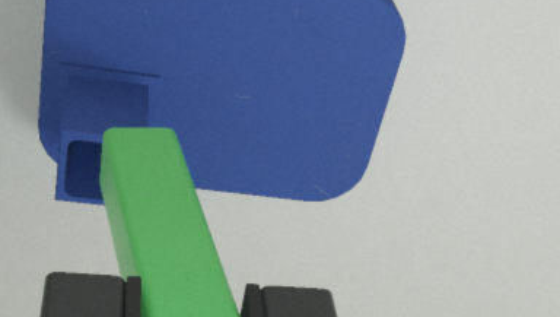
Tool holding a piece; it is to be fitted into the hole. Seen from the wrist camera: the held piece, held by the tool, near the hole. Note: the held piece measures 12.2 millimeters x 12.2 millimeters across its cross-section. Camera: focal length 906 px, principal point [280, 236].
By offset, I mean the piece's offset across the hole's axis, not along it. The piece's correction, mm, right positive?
-6.2 mm
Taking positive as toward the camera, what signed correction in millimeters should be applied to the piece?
-11.9 mm
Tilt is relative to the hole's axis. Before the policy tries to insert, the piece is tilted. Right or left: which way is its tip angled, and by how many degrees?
Left, 10 degrees
